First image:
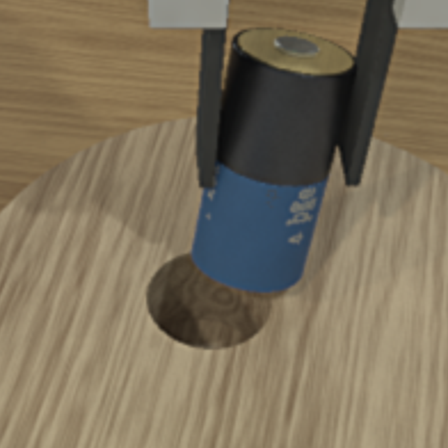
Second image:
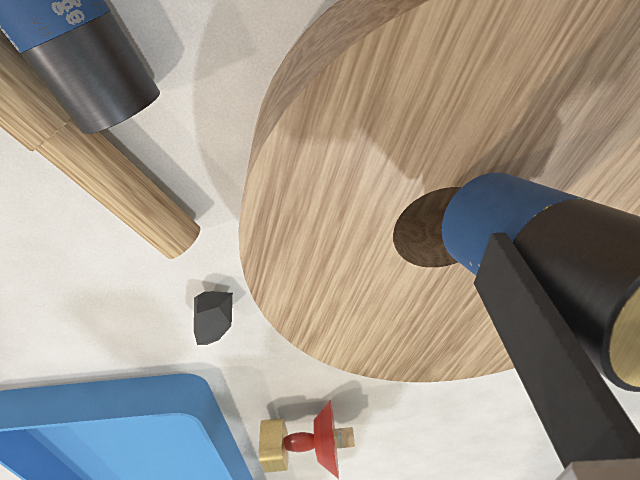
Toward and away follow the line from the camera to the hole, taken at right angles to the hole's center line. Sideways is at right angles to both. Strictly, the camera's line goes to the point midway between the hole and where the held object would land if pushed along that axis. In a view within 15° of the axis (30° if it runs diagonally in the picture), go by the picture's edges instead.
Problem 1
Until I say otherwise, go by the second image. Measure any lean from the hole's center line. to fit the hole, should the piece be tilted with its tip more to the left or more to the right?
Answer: right
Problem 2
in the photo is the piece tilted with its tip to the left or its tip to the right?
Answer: left
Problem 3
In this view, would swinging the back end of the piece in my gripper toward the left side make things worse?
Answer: No
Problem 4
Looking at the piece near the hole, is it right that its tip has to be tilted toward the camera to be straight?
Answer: Yes
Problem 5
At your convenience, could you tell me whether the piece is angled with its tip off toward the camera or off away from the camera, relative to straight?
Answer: Away
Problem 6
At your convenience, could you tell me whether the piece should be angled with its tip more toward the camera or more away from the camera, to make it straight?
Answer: Toward
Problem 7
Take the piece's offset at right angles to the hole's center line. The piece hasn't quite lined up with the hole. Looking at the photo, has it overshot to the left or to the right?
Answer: It has overshot to the right.
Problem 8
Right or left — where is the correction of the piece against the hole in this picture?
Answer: Left
